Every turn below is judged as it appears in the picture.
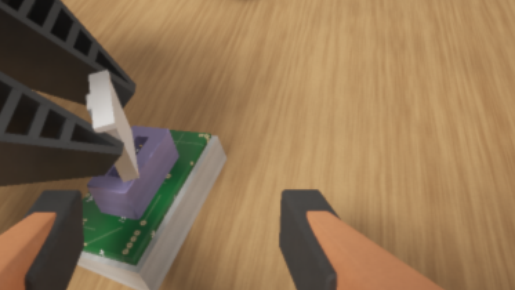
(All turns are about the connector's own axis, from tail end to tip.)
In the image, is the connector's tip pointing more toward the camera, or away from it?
Away

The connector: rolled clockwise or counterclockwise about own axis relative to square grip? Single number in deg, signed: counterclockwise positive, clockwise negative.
15
